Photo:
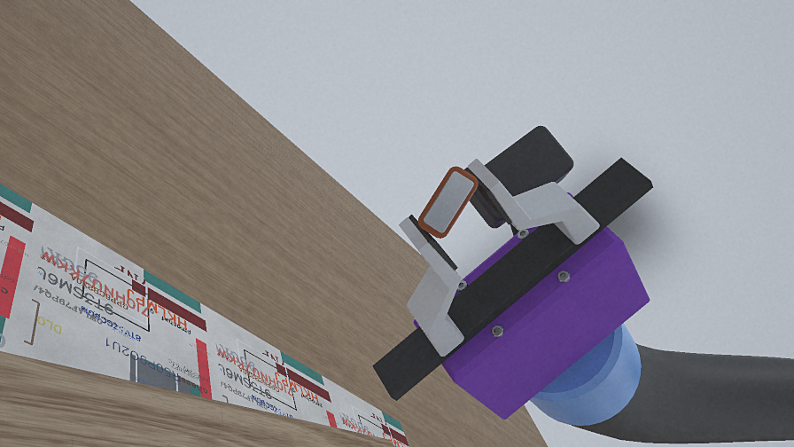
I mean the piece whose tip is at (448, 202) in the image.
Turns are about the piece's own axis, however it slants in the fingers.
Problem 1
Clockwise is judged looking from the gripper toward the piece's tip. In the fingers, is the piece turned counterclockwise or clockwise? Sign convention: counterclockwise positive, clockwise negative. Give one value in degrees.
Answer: -17
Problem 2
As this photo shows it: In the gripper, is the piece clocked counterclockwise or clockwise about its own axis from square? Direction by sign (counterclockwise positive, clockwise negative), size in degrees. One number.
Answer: 17
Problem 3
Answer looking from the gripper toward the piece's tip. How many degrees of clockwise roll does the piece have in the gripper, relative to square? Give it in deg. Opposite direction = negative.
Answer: 17
